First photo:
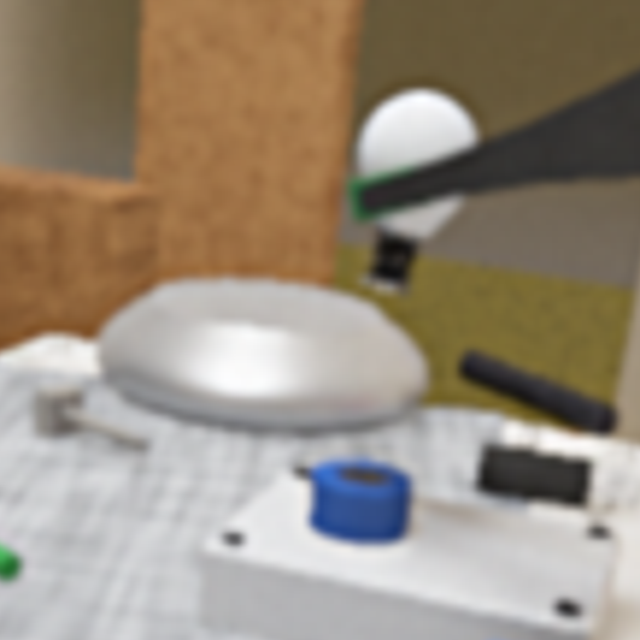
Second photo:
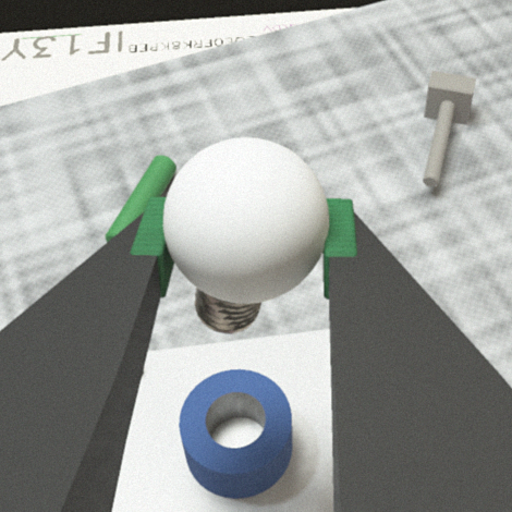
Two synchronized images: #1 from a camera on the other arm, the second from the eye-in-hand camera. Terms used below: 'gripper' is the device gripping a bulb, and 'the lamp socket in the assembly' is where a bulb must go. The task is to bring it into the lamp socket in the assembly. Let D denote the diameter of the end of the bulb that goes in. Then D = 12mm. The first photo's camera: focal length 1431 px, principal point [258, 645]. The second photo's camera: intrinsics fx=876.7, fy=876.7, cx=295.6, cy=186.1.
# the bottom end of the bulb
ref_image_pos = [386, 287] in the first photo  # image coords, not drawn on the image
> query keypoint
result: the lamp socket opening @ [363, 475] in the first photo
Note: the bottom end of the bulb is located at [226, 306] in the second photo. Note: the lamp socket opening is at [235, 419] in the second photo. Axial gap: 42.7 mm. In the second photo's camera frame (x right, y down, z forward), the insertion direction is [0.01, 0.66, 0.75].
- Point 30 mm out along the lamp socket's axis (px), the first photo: [379, 346]
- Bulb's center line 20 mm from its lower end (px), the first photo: [410, 193]
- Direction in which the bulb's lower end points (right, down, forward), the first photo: [-0.23, 0.93, 0.30]
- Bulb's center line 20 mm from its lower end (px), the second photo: [240, 245]
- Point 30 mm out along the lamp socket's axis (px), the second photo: [226, 345]
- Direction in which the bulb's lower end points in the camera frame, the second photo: [-0.17, 0.60, 0.78]
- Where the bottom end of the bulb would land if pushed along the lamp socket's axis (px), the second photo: [240, 417]
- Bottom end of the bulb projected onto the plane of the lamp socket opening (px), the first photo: [363, 474]
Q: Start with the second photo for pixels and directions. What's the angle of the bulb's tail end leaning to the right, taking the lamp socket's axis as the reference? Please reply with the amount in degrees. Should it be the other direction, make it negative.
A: 10
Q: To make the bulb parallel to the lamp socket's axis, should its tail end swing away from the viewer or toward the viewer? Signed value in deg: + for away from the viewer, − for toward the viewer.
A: 6
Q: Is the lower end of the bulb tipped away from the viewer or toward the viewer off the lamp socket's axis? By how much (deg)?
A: 6 deg away
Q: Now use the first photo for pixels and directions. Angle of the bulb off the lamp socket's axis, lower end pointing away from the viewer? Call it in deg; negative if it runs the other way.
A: -8
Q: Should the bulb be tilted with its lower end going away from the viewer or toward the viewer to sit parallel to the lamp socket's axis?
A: Away
